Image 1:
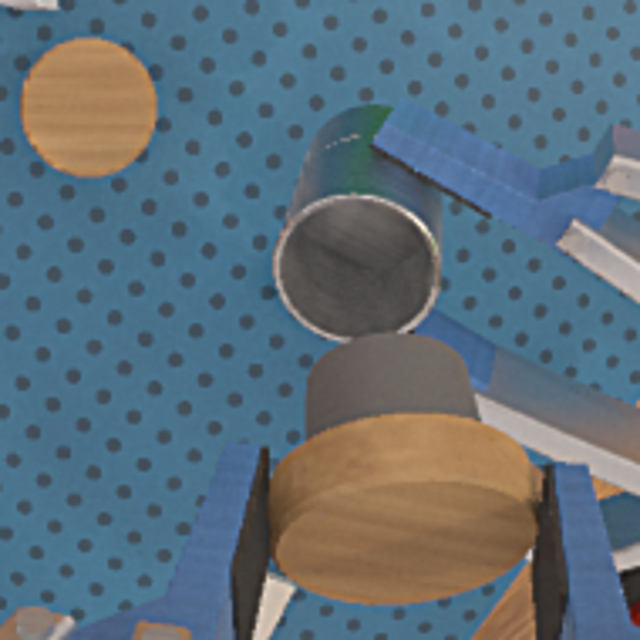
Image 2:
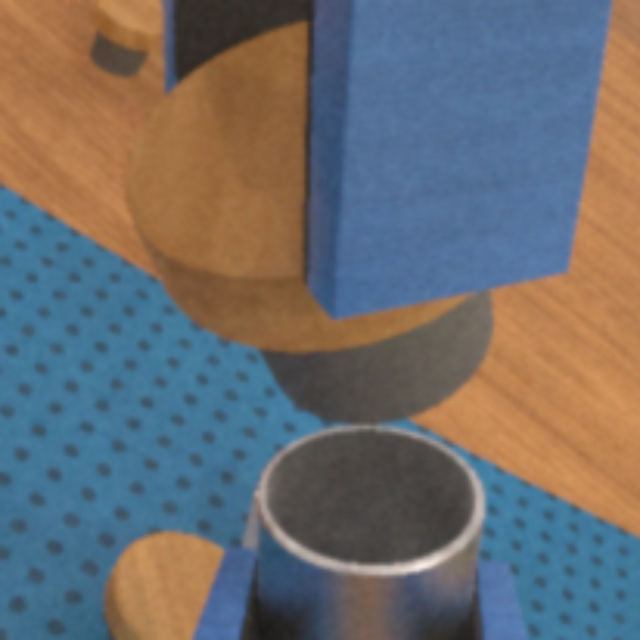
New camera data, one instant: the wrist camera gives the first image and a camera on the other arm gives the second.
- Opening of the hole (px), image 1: (356, 273)
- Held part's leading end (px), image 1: (387, 383)
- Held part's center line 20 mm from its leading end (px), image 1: (399, 484)
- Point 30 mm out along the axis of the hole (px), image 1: (342, 354)
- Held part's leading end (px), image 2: (379, 332)
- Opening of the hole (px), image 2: (370, 492)
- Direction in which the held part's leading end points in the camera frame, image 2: [0.20, 0.77, 0.60]
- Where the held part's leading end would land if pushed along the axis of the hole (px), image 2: (368, 533)
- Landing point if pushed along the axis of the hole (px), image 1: (395, 293)
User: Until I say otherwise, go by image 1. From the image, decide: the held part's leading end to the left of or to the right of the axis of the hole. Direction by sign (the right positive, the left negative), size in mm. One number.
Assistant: +7.9
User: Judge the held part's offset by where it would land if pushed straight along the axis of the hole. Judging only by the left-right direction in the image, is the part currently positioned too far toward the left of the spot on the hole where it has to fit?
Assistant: No
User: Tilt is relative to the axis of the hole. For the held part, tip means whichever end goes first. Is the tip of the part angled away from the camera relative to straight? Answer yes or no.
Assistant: no
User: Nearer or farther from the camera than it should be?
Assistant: farther
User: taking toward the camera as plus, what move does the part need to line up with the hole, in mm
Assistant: +3.2 mm
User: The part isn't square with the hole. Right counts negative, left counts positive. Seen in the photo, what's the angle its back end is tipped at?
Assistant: -10°
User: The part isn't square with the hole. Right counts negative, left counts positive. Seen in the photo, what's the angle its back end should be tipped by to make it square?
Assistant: 10°
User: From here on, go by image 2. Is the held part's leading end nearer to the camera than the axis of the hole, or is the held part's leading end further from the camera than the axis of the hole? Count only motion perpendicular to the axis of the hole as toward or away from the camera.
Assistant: Nearer
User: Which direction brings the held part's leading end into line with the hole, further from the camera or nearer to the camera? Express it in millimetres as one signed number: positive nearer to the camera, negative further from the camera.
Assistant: -8.5
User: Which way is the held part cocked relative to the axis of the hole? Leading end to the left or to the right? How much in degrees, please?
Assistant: 13° right
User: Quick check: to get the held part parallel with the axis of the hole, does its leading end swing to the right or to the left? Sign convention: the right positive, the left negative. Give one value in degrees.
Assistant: -13
